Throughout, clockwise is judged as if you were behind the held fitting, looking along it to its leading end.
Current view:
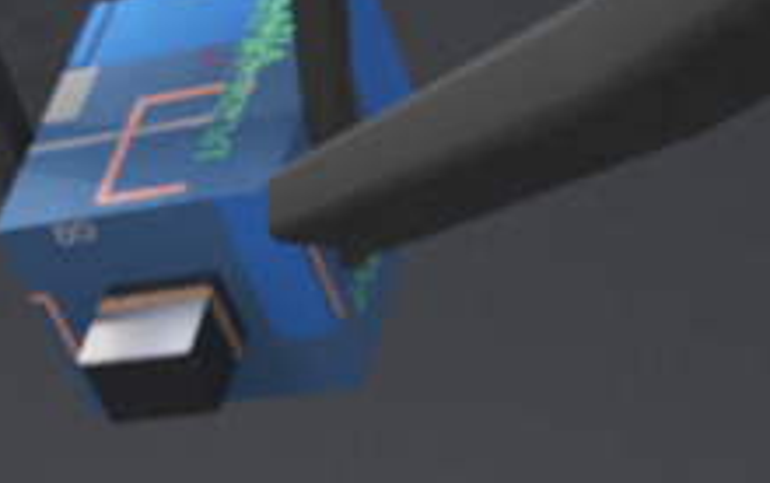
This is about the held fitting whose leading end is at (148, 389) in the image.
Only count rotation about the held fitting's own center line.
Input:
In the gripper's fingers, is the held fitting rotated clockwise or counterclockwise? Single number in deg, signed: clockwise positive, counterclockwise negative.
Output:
-1
